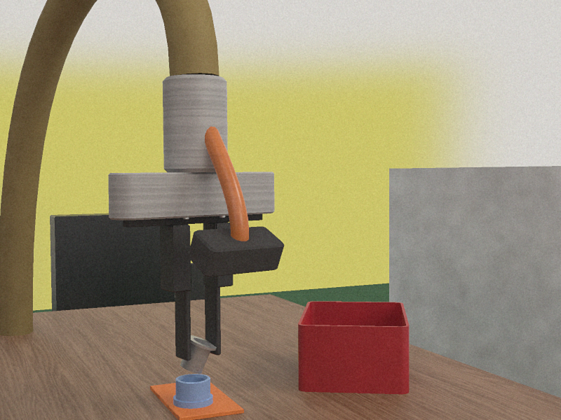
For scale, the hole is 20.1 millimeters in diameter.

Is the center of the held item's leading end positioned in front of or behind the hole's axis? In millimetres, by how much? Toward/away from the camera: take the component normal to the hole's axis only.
Unclear from this view: probably between 7.0 mm in front and 6.0 mm behind. A closer look or another angle would help.
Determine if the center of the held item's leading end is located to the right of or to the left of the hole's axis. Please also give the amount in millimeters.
left, 1.5 mm
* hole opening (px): (192,378)
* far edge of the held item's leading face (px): (190,365)
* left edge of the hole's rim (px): (180,378)
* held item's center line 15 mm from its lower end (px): (197,351)
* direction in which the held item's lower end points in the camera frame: [-0.38, 0.92, 0.01]
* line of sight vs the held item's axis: 76°
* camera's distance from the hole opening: 63.9 cm
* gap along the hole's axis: 7.3 mm
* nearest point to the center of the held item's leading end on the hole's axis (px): (192,369)
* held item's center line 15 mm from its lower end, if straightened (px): (190,350)
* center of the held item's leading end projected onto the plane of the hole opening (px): (191,377)
